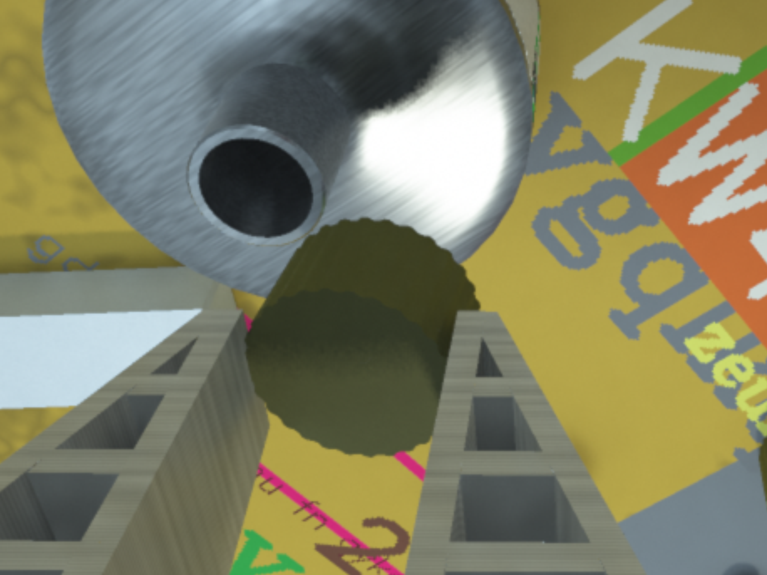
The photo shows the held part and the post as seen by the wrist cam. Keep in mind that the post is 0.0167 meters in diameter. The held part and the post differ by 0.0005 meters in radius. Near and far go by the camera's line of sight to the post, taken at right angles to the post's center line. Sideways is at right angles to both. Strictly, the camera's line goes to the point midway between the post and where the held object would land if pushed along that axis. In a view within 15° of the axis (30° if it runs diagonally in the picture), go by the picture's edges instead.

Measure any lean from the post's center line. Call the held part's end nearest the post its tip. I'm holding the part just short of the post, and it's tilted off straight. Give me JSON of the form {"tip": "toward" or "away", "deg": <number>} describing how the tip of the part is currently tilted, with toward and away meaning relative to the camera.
{"tip": "toward", "deg": 3}
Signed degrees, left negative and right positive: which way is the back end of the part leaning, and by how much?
-7°
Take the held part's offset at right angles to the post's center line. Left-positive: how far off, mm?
-18 mm
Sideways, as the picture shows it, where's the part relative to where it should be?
Too far right
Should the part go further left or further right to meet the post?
left
